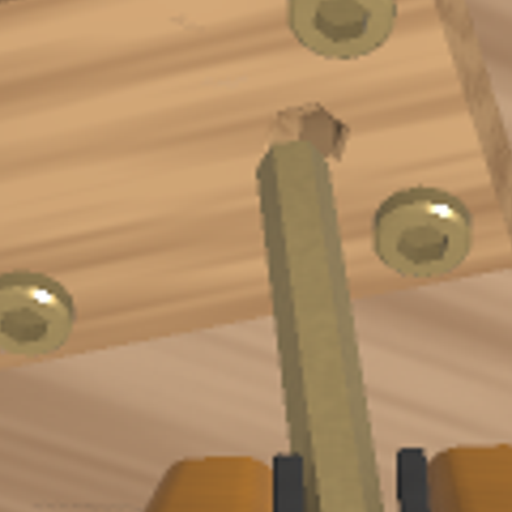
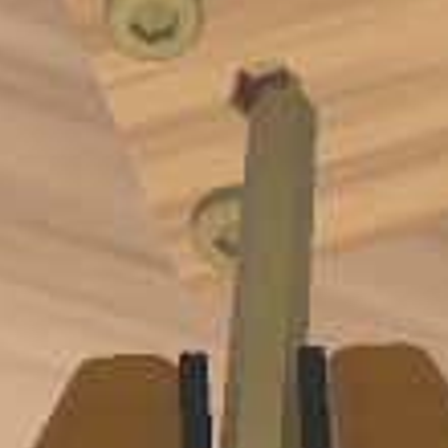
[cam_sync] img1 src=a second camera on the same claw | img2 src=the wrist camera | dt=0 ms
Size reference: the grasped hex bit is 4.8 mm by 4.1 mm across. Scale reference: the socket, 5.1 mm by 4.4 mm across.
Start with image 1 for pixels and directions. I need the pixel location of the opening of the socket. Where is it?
x=305, y=138
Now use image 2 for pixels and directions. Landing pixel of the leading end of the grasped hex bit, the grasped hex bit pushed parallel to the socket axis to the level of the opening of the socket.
x=280, y=91
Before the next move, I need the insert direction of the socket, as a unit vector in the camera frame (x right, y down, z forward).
[-0.08, -0.61, 0.79]
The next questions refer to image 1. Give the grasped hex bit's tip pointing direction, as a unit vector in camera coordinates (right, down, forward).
[-0.11, -0.70, 0.70]
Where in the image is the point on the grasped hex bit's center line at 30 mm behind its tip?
x=339, y=502
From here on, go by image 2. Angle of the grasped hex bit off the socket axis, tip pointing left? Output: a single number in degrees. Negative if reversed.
-8
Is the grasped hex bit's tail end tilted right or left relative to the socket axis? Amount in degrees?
left, 8°
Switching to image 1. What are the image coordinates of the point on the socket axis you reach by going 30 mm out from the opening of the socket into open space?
x=284, y=472
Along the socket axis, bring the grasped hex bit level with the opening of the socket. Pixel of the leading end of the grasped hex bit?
x=293, y=139
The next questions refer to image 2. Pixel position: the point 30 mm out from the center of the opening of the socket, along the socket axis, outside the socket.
x=315, y=364
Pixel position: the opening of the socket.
x=268, y=92
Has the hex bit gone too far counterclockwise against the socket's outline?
No
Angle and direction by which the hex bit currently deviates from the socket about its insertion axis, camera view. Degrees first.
15° clockwise
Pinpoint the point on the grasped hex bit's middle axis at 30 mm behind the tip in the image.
x=265, y=392
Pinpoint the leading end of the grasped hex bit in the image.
x=283, y=110
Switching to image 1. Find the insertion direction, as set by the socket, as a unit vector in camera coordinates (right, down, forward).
[0.03, -0.71, 0.70]
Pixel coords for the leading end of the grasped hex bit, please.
x=291, y=163
